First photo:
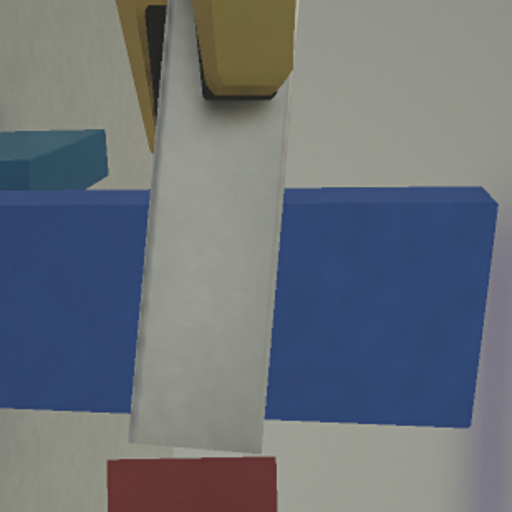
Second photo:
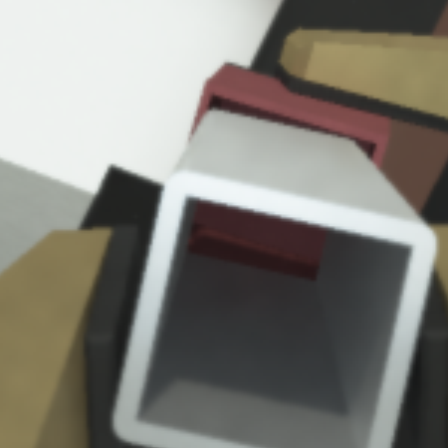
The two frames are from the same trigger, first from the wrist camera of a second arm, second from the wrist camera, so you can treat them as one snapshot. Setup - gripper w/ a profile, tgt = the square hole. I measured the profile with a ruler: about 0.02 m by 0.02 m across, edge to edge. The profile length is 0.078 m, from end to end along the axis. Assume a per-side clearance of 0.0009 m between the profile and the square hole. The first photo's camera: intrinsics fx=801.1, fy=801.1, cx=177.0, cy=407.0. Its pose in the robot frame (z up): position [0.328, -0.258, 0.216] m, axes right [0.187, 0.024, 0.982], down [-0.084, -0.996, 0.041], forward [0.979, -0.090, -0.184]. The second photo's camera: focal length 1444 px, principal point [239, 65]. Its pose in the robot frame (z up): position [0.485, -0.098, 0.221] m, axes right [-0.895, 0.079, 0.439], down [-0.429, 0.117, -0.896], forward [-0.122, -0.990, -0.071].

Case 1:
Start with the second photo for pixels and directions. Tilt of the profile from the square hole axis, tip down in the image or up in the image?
Down
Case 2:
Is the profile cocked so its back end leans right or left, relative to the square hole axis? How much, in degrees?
Right, 6°
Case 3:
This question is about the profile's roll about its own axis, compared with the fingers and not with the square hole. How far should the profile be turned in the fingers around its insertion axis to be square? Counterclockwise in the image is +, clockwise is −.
13°
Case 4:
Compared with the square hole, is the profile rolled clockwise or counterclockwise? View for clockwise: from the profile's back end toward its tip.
Counterclockwise
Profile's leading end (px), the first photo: [190, 446]
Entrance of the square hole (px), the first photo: [190, 460]
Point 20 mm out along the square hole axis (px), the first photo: [188, 335]
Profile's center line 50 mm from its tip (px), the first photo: [218, 136]
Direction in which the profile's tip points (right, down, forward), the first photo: [-0.09, 1.00, -0.02]
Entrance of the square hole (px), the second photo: [269, 199]
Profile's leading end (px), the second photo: [265, 201]
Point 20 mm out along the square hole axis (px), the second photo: [254, 235]
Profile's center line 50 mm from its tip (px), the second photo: [269, 268]
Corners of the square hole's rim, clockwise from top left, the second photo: [211, 93], [376, 143], [327, 304], [165, 254]
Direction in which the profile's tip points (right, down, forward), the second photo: [0.01, -0.03, 1.00]
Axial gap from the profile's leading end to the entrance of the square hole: 2 mm
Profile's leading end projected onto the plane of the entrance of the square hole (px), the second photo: [266, 198]
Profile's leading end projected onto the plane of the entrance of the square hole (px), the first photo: [191, 460]
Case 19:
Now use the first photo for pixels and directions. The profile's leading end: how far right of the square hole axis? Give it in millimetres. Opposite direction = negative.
0
